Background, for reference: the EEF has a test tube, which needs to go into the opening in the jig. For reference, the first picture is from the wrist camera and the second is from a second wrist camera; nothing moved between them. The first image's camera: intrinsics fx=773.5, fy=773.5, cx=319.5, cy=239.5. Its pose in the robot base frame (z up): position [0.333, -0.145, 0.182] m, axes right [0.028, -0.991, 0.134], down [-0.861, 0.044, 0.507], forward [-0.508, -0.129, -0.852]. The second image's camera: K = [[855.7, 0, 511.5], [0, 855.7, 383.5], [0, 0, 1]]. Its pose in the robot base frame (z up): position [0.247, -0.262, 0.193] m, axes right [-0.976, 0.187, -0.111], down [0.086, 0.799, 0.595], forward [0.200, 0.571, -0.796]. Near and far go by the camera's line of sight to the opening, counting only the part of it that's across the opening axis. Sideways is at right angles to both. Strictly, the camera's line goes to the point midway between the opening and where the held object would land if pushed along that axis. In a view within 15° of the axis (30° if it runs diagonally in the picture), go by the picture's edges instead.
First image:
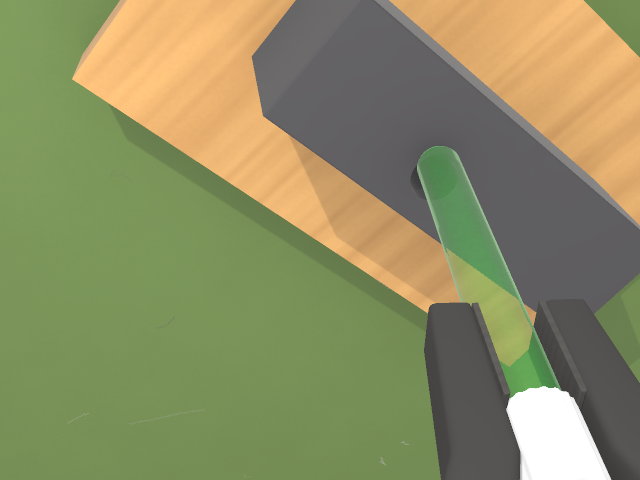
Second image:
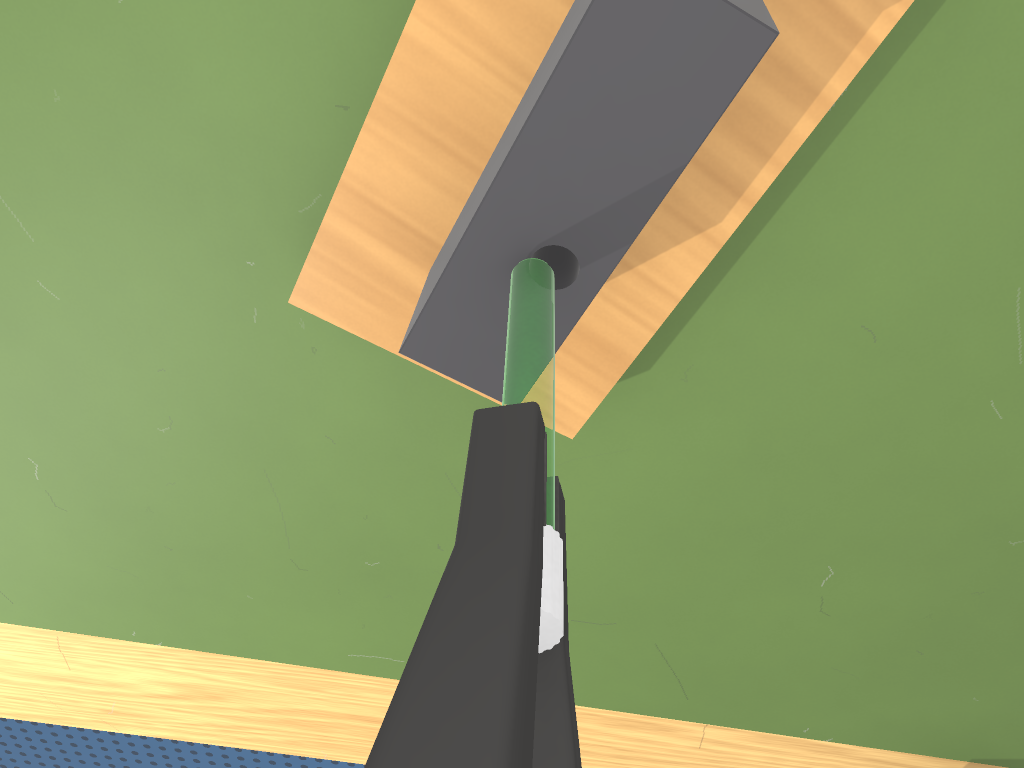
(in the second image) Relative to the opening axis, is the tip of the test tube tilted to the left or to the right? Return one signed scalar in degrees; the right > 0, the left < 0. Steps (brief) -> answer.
Tip at (532, 274)
30 mm back along its center line: (529, 378)
If it were straight, that would be at (515, 368)
The difference has a component of 15.2 px to the right
At about 6.32 px/mm, that's 15.2 / 6.32 = 2.4 mm
Its back end leans asin(2.4 / 30) = 5° that way, so its tip points to the left
Final answer: -5
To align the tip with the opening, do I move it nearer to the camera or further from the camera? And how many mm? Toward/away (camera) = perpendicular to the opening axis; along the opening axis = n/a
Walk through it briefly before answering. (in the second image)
The second image: tip at (532, 274), opening at (554, 267)
The first image: tip at (437, 163), opening at (434, 178)
Let g be the gap along the axis, d the offset away from the second image's camera, and s the offset to the right in the second image
s ≈ -3.7 mm
In the second image it looks 1.8 mm out along the axis: 0.49 g + 0.87 d + 0.02 s = 1.8
In the first image it looks -2.1 mm out along the axis: 0.51 g - 0.66 d + 0.55 s = -2.1
Solving: g = 1.5 mm, d = 1.3 mm
Final answer: Nearer, 1.3 mm
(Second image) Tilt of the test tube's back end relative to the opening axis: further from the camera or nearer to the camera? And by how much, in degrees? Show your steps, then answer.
If it were straight, the test tube would be seen about 30° from end-on
It's seen about 33° from end-on
Its back end leans 33 - 30 = 3° further from the camera, so its tip points nearer to the camera
Final answer: Further, 3°
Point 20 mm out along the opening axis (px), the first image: (464, 230)
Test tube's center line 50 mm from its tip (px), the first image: (506, 342)
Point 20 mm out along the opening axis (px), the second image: (545, 326)
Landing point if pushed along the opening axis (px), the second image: (533, 271)
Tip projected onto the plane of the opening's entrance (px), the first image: (435, 159)
